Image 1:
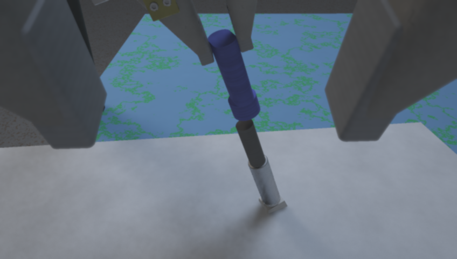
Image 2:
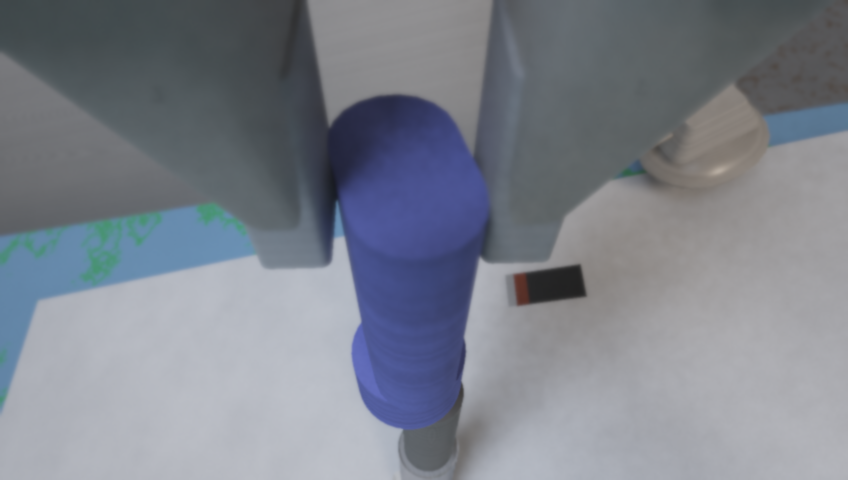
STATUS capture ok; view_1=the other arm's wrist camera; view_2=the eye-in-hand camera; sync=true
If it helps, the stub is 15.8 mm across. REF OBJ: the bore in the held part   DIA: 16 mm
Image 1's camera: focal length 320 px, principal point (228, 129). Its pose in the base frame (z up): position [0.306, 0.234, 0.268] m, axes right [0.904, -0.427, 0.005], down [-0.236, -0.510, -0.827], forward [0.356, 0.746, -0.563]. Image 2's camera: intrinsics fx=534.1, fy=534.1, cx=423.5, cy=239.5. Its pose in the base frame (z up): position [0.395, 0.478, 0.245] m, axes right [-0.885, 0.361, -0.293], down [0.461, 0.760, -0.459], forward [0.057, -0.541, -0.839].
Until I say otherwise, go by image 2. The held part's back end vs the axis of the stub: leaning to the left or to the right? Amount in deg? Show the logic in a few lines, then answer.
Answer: Leading end at (409, 377)
50 mm back along its center line: (406, 254)
If it were straight, that would be at (406, 254)
The difference has a component of 0.0 px to the left
At about 6.55 px/mm, that's 0.0 / 6.55 = 0.0 mm
Its back end leans asin(0.0 / 50) = 0° that way
=> 0 degrees

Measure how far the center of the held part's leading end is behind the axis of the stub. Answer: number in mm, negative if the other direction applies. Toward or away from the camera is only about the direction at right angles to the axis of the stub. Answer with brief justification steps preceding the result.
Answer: Image 2: leading end at (409, 377), stub at (432, 391)
Image 1: leading end at (246, 111), stub at (244, 124)
Let g be the gap along the axis, d the offset away from image 2's camera, and s the offset to the right in image 2
s ≈ -5.5 mm
In image 2 it looks 2.6 mm out along the axis: 0.34 g + 0.94 d + 0.05 s = 2.6
In image 1 it looks 9.3 mm out along the axis: 0.76 g - 0.65 d + 0.08 s = 9.3
Solving: g = 11.8 mm, d = -1.2 mm
=> -1.2

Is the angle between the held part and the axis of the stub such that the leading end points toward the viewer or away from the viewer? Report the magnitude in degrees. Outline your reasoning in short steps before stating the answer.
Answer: Leading end at (409, 377)
50 mm back along its center line: (406, 254)
If it were straight, that would be at (406, 254)
The difference has a component of 0.0 px toward the viewer
At about 5.43 px/mm, that's 0.0 / 5.43 = 0.0 mm
Its back end leans asin(0.0 / 50) = 0° that way
=> 0 degrees

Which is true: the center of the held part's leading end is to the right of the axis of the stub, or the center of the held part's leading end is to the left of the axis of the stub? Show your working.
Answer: Leading end at (409, 377), stub at (432, 391)
Gap along the axis ≈ 11.7 mm
Pushed straight on, it lands at (409, 395)
Its miss has a component of 22.3 px to the left
Scale that way ≈ 4.05 px/mm
Offset = 22.3 / 4.05 = 5.5 mm
=> left
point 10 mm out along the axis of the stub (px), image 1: (241, 115)
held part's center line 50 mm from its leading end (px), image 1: (229, 61)
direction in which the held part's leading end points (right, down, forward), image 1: [0.29, 0.70, 0.65]
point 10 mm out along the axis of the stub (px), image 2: (433, 376)
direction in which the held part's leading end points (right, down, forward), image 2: [-0.01, 0.58, 0.81]
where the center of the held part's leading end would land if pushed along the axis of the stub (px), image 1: (250, 121)

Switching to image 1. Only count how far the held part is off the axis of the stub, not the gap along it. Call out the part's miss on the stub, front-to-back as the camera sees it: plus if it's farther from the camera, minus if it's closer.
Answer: +0.6 mm

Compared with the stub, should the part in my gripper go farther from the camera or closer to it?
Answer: It should go closer to the camera.
